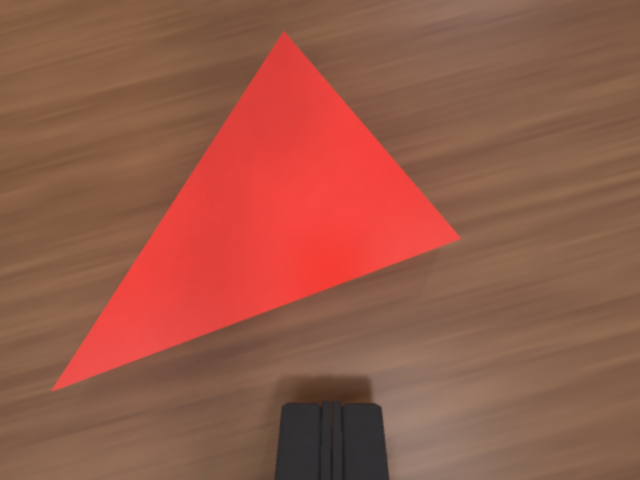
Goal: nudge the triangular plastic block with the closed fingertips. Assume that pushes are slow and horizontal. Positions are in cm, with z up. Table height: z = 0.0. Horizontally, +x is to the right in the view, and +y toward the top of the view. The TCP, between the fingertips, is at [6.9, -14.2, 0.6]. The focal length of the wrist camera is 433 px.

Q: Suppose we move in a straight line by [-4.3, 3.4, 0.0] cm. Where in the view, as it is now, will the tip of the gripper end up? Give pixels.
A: [158, 272]

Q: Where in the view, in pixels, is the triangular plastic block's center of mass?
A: [270, 221]

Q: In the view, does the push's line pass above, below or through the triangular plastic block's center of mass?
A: Below it

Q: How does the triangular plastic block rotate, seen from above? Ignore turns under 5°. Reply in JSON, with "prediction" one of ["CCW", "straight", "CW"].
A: {"prediction": "CW"}
